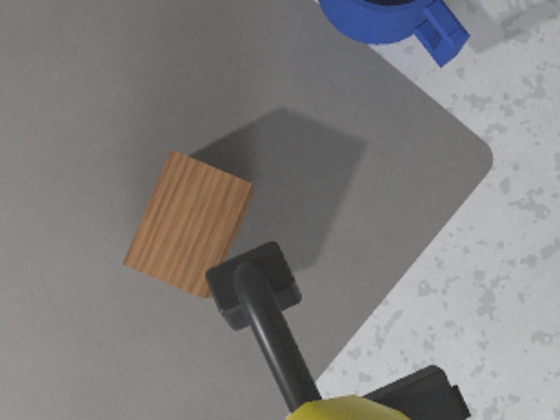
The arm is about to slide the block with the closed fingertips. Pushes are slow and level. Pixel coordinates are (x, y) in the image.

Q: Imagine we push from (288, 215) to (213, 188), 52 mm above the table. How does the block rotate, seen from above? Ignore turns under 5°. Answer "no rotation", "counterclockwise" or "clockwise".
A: counterclockwise
